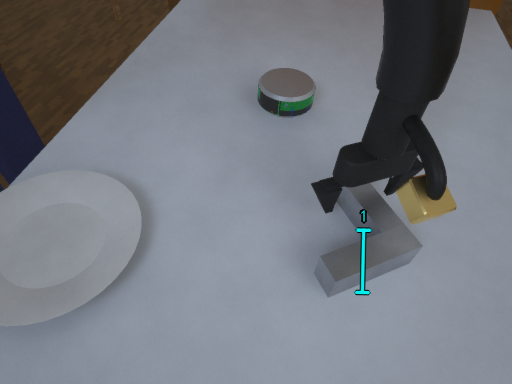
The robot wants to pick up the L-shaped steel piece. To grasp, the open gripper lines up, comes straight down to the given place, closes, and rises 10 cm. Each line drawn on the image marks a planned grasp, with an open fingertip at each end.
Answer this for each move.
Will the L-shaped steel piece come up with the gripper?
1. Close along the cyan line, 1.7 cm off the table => No
